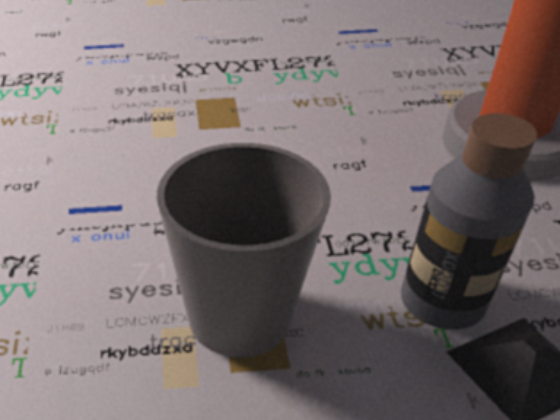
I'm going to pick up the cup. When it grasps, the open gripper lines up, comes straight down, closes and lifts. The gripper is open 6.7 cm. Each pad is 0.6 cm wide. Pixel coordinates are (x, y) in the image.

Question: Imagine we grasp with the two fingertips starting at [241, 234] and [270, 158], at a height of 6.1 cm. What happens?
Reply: It's held firmly, and lifts cleanly.
